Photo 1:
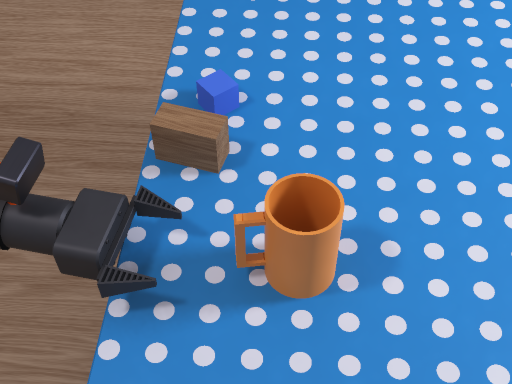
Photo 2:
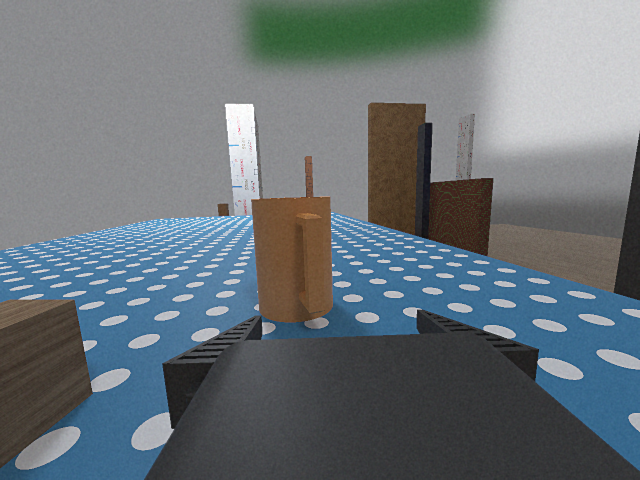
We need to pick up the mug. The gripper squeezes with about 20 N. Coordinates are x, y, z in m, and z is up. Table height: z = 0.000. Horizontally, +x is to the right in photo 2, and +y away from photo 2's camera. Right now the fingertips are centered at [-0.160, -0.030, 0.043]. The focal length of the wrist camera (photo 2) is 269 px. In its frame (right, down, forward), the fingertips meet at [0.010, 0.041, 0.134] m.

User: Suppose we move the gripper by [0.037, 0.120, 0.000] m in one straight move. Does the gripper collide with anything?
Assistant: Yes.

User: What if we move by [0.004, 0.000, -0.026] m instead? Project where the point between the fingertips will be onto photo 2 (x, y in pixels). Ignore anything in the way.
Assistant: [348, 368]

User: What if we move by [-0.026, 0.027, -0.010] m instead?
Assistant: [293, 318]
